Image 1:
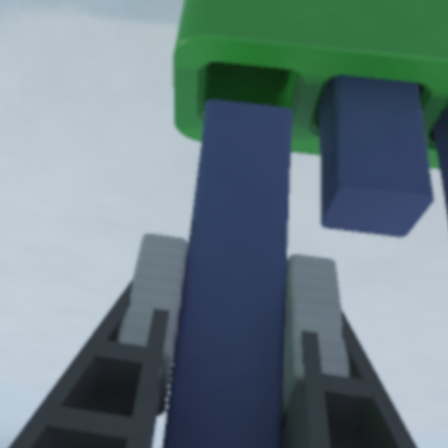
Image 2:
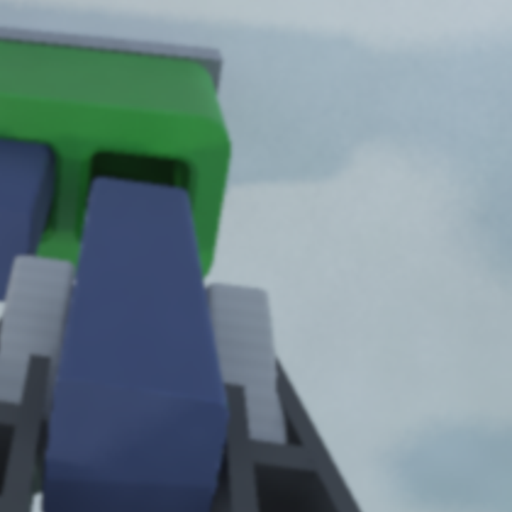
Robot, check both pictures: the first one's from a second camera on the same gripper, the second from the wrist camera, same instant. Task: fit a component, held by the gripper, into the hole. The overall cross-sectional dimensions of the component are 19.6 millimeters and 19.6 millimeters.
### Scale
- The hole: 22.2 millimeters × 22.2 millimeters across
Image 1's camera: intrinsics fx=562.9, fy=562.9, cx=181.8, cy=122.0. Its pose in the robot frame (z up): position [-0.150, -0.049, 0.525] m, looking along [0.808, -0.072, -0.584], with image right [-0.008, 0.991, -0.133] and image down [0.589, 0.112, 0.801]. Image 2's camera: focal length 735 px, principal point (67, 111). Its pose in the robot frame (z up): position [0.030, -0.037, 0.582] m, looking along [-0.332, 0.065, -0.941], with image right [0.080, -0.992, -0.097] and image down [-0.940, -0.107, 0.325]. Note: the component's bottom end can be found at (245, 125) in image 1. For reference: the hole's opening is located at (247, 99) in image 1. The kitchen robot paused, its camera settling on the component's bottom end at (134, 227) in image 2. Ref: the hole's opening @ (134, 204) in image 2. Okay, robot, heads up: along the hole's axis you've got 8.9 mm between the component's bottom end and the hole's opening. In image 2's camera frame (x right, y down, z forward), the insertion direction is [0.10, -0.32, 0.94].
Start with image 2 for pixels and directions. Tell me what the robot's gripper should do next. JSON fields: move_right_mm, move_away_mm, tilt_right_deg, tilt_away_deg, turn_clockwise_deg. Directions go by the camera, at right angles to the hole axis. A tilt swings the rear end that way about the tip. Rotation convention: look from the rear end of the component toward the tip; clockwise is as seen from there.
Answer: {"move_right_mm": 0.0, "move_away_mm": -0.9, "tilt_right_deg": 0, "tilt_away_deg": 5, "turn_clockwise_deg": -1}
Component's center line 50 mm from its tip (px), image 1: (226, 346)
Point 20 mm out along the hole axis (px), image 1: (241, 167)
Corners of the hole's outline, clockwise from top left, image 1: (205, 64), (300, 74), (285, 129), (201, 120)
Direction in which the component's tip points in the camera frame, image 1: [0.13, -0.85, 0.51]
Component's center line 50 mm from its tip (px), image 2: (132, 366)
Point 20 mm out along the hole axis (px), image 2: (133, 250)
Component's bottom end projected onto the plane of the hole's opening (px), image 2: (134, 208)
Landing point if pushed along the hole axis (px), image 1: (247, 96)
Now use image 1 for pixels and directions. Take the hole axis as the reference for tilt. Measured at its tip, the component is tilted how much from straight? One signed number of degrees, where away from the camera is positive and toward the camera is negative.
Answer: -5.4°
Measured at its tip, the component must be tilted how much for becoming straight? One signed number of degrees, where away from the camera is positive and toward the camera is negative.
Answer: +5.4°
